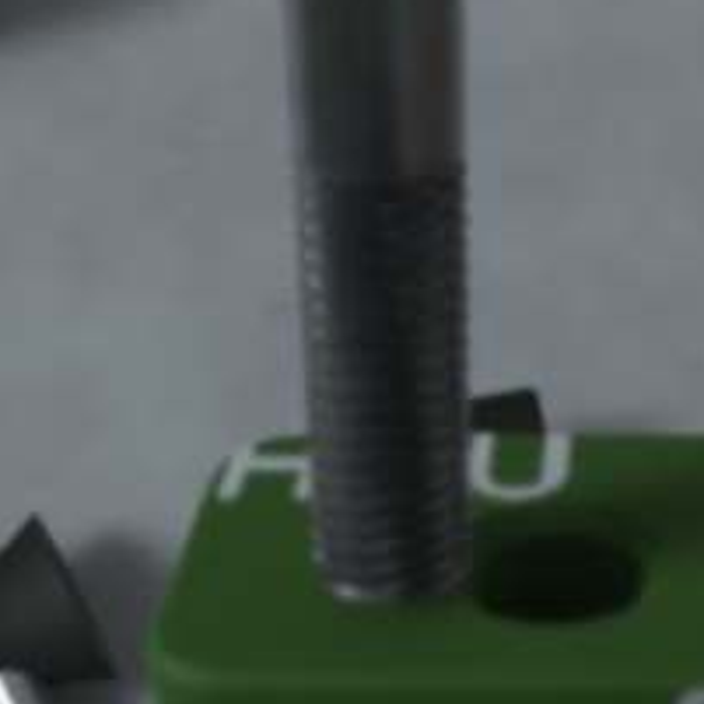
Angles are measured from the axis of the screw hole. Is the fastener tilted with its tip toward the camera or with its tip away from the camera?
It's tilted 2° with its tip away from the camera.
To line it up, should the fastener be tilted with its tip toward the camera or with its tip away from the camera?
Tilt it 2° with its tip toward the camera.
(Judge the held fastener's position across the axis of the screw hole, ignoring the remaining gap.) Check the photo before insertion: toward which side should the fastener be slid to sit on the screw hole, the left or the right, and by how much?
The right, 8 mm
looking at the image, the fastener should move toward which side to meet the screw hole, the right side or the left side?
the right side
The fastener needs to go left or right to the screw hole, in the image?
Right
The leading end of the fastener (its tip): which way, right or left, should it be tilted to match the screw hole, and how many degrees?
Right, 2°
